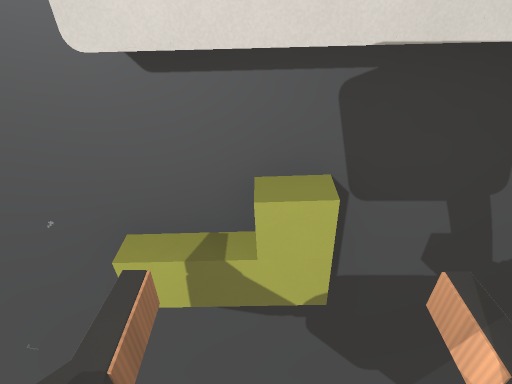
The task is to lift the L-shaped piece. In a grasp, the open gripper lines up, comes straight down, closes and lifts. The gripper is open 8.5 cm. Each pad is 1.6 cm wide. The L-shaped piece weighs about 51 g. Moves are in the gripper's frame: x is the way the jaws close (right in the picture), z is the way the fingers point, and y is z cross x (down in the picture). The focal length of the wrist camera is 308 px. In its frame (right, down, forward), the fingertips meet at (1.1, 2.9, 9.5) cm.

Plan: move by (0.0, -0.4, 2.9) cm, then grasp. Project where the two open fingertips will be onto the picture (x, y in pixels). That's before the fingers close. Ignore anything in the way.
(175, 219) and (401, 220)

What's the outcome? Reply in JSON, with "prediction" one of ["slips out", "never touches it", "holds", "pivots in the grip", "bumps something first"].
{"prediction": "holds"}

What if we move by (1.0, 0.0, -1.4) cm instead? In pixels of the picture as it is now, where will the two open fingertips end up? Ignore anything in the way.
(177, 330) and (496, 333)

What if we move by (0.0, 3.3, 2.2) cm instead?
(185, 294) and (384, 295)
